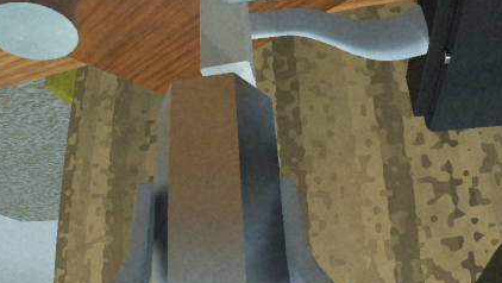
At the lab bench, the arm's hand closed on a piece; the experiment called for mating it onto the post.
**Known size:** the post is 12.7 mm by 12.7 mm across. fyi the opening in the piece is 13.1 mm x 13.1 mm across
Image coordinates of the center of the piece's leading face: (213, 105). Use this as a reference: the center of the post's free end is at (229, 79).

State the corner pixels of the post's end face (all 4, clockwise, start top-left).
(199, 68), (248, 60), (256, 89), (211, 96)

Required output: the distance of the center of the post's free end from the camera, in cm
12.1 cm

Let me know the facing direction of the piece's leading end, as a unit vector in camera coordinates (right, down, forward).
[-0.03, -0.85, 0.52]

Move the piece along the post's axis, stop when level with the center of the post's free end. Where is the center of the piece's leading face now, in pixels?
(212, 61)

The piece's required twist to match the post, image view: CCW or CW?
CCW

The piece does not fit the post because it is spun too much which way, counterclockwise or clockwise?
clockwise

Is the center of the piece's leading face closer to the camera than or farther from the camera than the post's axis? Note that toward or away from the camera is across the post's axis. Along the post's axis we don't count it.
closer

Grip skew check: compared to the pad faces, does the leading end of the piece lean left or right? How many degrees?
0 deg

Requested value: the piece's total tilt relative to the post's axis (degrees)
0 deg
